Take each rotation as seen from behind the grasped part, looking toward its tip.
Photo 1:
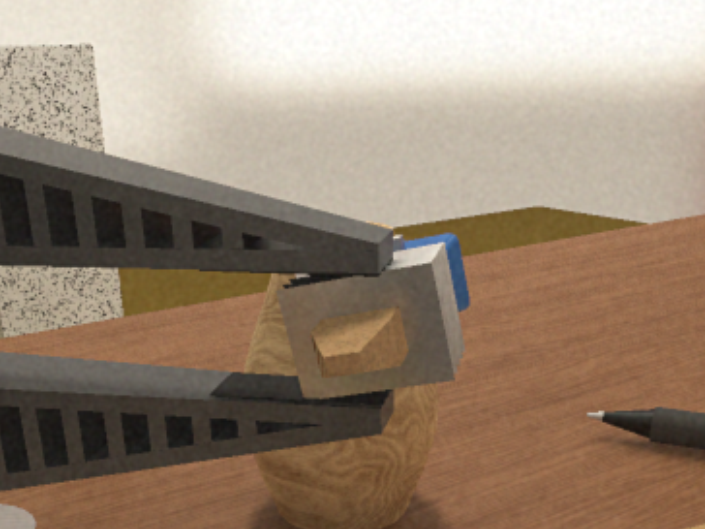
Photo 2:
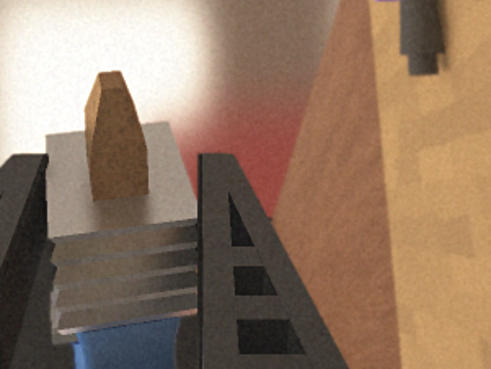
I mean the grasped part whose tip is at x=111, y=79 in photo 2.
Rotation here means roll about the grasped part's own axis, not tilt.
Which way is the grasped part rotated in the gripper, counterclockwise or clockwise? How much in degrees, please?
12° clockwise
